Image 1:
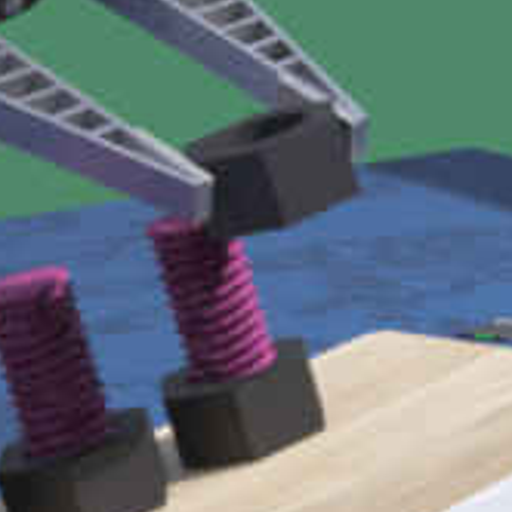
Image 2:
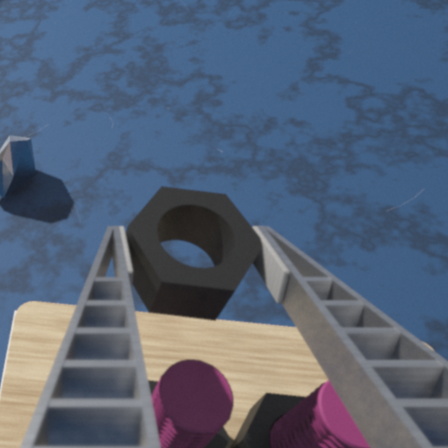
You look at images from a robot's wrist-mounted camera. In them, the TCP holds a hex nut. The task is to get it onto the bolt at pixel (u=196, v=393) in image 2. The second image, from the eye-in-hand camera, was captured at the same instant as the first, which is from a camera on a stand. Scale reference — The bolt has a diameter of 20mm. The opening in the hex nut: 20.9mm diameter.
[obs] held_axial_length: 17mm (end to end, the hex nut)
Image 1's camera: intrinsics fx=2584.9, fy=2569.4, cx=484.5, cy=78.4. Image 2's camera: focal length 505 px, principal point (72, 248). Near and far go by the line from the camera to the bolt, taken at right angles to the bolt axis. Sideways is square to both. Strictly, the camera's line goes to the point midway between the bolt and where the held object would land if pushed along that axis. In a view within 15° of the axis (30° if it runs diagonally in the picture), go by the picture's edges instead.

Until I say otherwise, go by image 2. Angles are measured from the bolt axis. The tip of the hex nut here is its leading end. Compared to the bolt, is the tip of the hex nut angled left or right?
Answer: Left.
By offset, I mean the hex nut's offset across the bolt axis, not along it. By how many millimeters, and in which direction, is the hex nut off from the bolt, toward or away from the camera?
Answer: 31.9 mm away from the camera
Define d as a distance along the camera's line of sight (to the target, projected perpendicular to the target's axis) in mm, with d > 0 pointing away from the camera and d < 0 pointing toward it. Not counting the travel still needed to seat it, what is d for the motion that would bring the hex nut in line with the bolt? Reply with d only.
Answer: -31.9
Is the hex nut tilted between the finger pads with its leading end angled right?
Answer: No
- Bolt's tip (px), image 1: (187, 215)
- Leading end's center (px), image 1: (284, 207)
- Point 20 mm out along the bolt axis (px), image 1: (161, 128)
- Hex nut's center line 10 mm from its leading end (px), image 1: (269, 162)
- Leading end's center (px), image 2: (180, 269)
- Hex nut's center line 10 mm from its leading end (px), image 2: (189, 249)
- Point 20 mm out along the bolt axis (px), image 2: (216, 363)
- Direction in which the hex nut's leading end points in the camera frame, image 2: [-0.07, 0.57, 0.82]
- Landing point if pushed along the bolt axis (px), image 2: (179, 272)
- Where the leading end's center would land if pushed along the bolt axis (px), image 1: (287, 216)
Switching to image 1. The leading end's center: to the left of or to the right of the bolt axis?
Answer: Right
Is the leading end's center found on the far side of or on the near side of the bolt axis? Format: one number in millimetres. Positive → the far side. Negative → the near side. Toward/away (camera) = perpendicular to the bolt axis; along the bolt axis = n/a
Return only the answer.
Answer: -30.7
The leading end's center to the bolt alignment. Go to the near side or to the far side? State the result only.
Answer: Far side
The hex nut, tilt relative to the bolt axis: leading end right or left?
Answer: Right
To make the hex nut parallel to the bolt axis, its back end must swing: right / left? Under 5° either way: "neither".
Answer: neither
